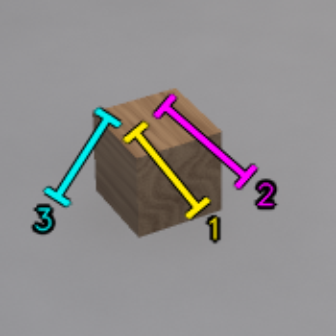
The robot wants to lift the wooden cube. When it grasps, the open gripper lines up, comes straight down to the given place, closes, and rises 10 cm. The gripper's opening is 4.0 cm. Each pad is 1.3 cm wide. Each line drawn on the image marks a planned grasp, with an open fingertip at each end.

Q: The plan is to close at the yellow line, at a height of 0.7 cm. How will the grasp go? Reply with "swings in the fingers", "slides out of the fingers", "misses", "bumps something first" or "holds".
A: holds
